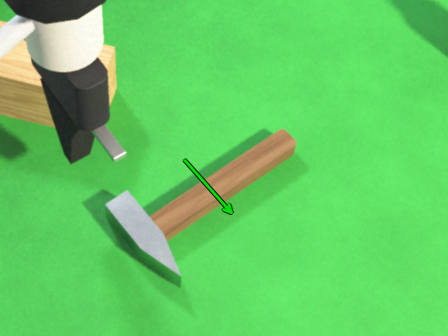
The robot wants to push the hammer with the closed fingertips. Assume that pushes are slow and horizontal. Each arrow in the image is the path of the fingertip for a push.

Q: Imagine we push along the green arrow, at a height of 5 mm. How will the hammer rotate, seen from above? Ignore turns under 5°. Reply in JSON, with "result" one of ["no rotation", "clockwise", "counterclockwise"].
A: {"result": "clockwise"}
